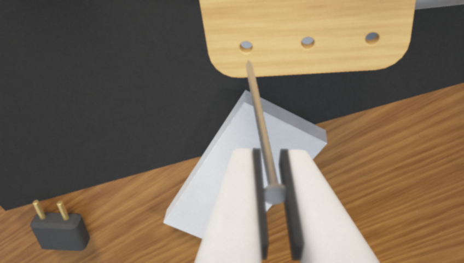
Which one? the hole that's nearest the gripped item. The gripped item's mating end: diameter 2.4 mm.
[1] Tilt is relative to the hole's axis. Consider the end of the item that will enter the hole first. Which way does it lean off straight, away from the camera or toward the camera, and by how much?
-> Away from the camera, 3.3°

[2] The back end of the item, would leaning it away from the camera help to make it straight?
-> Yes

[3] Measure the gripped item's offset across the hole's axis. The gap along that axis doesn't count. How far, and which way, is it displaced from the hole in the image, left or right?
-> 1.4 mm right

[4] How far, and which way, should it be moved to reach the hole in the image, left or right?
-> 1.4 mm left

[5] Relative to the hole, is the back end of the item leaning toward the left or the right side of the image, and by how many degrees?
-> Toward the right side, 8.4 degrees

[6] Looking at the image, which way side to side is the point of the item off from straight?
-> Left
